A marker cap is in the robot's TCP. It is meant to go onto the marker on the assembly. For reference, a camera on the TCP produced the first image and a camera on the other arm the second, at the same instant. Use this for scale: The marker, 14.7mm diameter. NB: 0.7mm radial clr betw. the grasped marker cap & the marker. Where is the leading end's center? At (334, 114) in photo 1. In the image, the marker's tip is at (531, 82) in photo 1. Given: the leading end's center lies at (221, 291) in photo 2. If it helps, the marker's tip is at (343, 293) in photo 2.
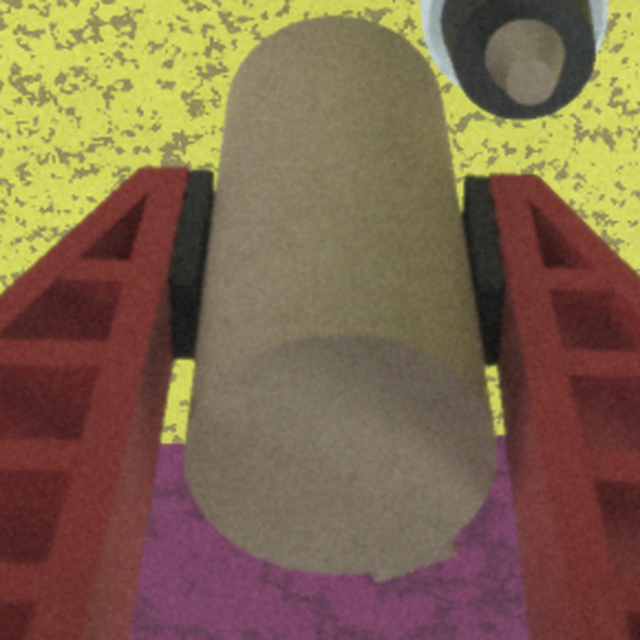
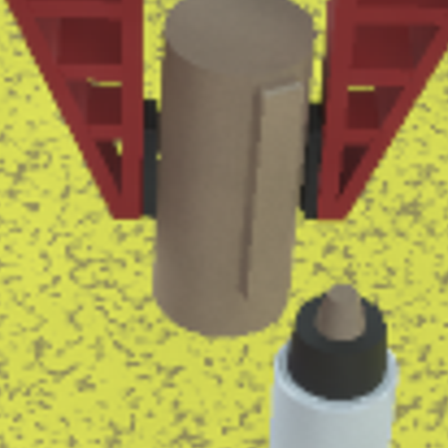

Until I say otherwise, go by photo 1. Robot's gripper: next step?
Move the marker cap 17.6 mm right. Then slide it straight on.
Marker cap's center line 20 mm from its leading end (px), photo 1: (336, 235)
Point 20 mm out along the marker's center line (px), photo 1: (558, 191)
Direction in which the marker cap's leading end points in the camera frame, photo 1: [-0.02, -0.52, 0.85]
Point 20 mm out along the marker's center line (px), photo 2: (353, 186)
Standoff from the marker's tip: 2.5 mm
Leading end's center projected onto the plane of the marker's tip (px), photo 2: (220, 303)
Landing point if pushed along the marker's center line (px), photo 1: (335, 102)
